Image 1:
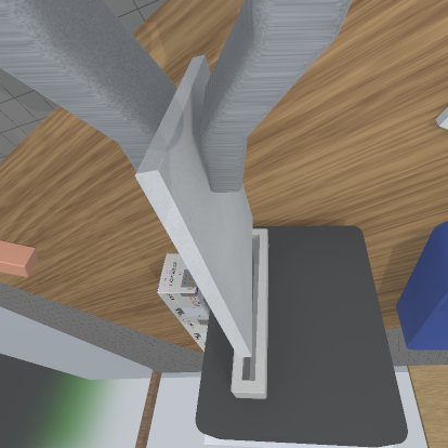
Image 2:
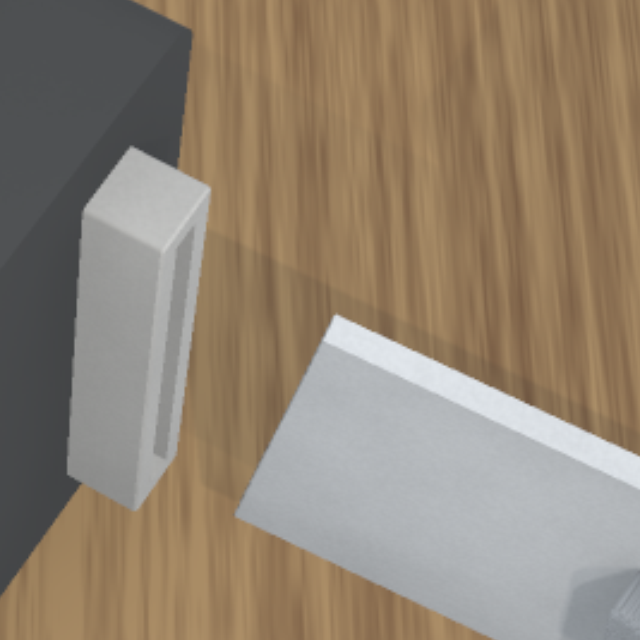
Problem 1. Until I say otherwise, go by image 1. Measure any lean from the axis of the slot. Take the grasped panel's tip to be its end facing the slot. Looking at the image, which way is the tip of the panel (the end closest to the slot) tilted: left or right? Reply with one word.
right
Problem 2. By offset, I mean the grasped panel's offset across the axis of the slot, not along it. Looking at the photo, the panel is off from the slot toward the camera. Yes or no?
No
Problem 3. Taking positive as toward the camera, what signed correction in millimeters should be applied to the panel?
+1.9 mm
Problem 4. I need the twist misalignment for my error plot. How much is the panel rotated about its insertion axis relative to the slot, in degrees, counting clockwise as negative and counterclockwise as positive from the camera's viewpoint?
4°
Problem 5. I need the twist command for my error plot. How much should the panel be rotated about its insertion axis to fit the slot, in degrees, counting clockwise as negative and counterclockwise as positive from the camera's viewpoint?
-4°
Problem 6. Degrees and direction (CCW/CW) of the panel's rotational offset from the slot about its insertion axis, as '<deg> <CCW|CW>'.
4 CCW
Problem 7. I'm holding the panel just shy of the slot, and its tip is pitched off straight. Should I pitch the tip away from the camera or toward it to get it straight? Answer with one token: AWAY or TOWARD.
AWAY
